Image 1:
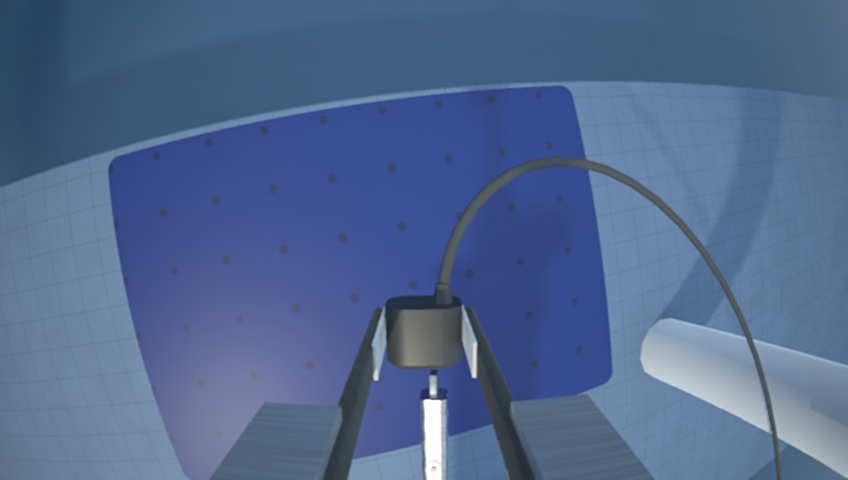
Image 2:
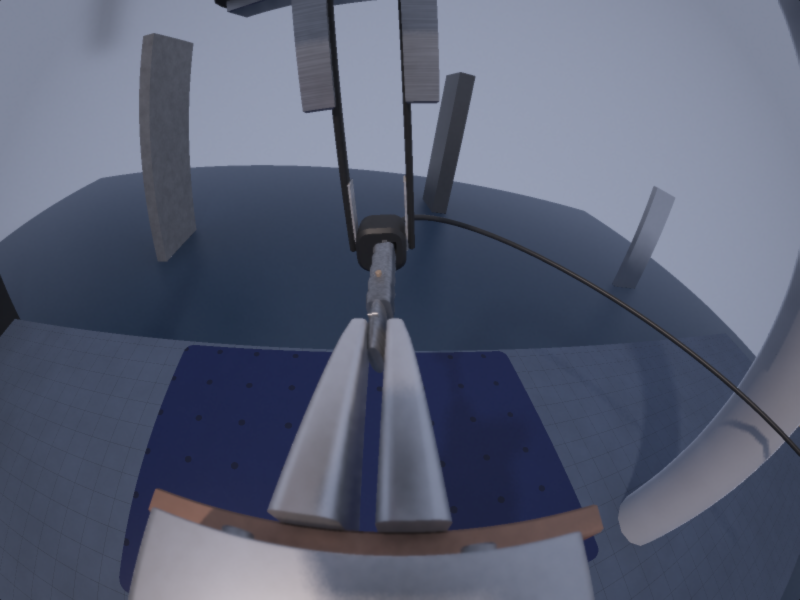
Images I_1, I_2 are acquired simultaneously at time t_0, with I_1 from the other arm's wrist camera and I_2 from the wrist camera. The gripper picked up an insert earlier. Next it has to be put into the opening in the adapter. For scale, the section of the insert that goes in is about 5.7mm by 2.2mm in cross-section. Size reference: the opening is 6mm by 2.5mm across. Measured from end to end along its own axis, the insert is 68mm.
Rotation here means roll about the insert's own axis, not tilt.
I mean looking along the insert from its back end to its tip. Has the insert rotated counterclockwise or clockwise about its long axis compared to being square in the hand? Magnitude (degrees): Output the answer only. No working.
counterclockwise, 9.6°
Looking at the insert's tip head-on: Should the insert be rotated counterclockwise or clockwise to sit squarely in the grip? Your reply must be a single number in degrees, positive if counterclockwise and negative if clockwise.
9.6
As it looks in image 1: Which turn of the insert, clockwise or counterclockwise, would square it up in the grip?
counterclockwise
